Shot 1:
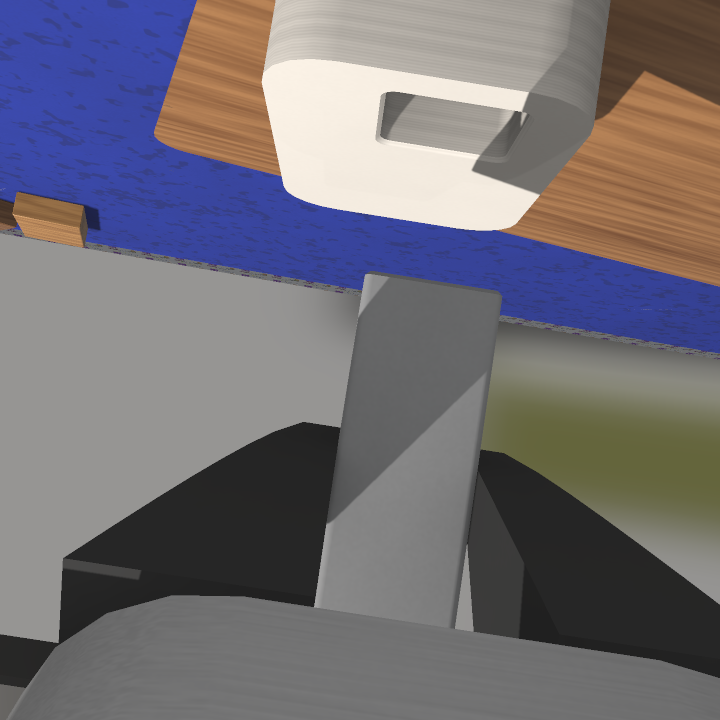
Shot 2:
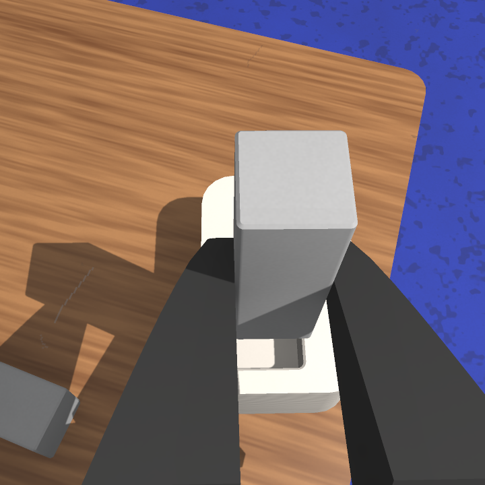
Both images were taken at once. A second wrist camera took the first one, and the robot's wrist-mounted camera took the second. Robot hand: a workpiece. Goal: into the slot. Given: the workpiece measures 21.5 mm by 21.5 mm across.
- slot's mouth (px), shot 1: [449, 130]
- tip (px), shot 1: [427, 291]
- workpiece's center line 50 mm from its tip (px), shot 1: [381, 596]
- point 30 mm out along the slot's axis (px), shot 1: [423, 304]
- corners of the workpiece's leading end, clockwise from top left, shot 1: [370, 270], [499, 291], [477, 310], [365, 292]
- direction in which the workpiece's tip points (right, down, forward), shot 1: [0.15, -0.98, 0.09]
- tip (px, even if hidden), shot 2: [270, 303]
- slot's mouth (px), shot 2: [266, 333]
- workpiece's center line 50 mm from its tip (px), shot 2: [286, 217]
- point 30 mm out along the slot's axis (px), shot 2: [272, 300]
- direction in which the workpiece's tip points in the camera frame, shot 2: [-0.02, 0.45, 0.89]
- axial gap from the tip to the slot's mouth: 0.0279 m
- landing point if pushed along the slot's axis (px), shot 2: [265, 333]
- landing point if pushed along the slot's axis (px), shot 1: [452, 130]

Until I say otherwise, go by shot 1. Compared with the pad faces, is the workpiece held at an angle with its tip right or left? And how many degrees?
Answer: right, 0.1°
